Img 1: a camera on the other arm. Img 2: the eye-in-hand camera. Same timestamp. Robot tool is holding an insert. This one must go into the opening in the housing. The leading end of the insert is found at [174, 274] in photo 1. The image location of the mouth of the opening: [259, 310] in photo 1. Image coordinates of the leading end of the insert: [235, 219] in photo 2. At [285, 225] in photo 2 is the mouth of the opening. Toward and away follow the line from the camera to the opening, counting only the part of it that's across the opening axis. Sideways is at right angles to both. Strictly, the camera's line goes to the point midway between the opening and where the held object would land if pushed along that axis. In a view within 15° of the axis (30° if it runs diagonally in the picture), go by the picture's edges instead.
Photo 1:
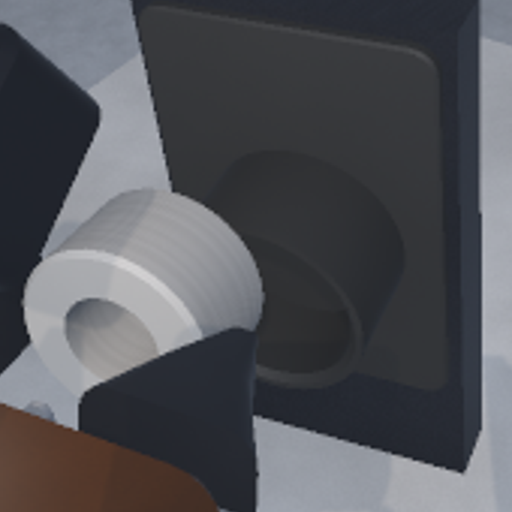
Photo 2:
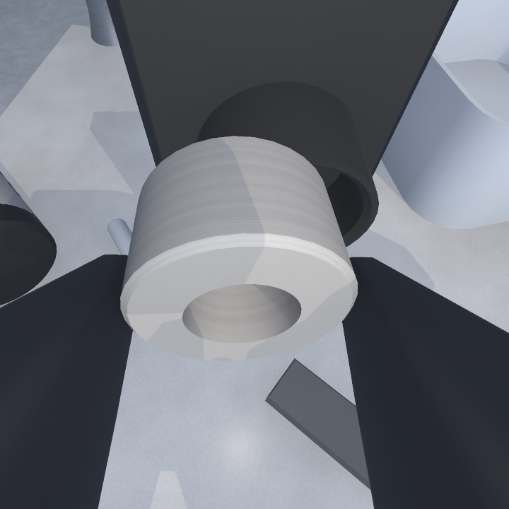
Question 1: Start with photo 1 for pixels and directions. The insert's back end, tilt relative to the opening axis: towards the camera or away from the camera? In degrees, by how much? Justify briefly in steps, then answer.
If it were straight, the insert would be seen about 55° from end-on
It's seen about 46° from end-on
Its back end leans 55 - 46 = 9° towards the camera, so its leading end points away from the camera
So: Towards, 9 degrees
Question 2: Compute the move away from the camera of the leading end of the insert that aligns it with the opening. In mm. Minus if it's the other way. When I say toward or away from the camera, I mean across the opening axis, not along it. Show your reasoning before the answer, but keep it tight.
Photo 1: leading end at [174, 274], opening at [259, 310]
Photo 2: leading end at [235, 219], opening at [285, 225]
Let g be the gap along the axis, d the offset away from photo 1's camera, and s the offset to the right in photo 1
s ≈ -18.7 mm
In photo 1 it looks 2.6 mm out along the axis: 0.81 g + 0.59 d + 0.03 s = 2.6
In photo 2 it looks -10.3 mm across the axis (right is positive): -0.67 d + 0.75 s = -10.3
Solving: g = 8.0 mm, d = -5.6 mm
So: 5.6
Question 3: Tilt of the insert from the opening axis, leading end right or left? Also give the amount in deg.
Right, 4 degrees
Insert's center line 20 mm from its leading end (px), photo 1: [120, 332]
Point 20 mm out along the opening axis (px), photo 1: [214, 381]
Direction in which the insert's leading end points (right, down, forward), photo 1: [0.33, -0.45, 0.83]
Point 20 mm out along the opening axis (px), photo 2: [295, 295]
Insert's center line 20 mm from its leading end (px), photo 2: [241, 301]
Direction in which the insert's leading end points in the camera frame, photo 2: [-0.09, -0.77, 0.63]
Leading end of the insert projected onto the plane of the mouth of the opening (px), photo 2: [233, 190]
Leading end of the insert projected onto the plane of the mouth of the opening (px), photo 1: [193, 248]
